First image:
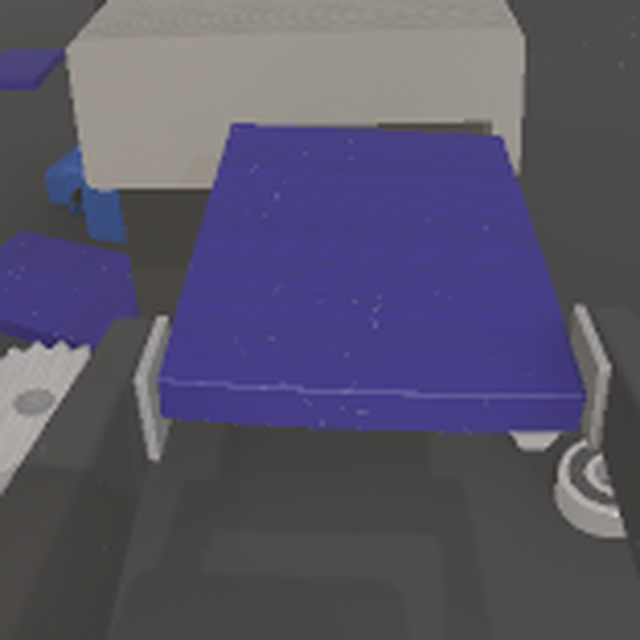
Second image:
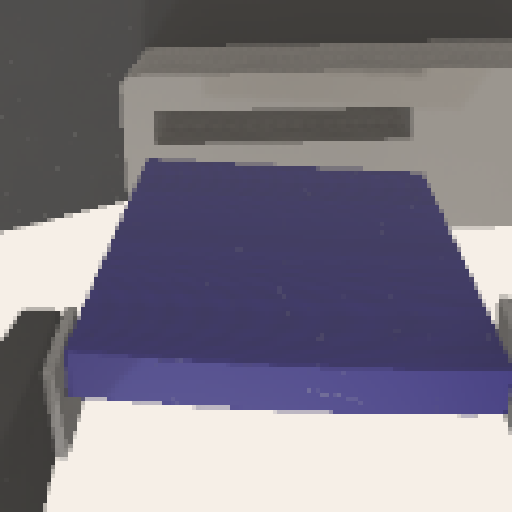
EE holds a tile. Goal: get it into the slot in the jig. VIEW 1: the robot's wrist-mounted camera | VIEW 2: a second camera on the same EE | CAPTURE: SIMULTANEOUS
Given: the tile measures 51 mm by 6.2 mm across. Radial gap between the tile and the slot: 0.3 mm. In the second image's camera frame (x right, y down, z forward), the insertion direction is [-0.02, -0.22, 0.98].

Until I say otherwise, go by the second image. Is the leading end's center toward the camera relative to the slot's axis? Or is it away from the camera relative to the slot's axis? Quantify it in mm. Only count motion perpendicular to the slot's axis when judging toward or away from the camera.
away, 6.4 mm

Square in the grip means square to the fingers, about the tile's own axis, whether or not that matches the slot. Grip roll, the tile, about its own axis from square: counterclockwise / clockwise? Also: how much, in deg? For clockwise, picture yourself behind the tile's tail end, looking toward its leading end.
clockwise, 4.5°

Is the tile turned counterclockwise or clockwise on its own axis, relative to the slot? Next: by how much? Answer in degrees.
clockwise, 4.5°
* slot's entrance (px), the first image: [367, 139]
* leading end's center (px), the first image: [366, 144]
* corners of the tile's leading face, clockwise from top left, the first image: [231, 122], [502, 135], [498, 164], [231, 152]
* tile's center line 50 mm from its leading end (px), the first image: [370, 294]
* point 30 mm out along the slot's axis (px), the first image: [368, 209]
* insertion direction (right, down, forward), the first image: [-0.02, -0.38, 0.92]
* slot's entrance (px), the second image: [282, 125]
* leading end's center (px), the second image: [284, 181]
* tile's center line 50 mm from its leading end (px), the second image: [287, 295]
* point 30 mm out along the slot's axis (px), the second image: [283, 171]
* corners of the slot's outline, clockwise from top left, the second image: [152, 111], [411, 106], [411, 139], [154, 144]
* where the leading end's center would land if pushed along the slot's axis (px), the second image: [284, 156]
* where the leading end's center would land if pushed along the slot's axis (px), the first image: [366, 110]
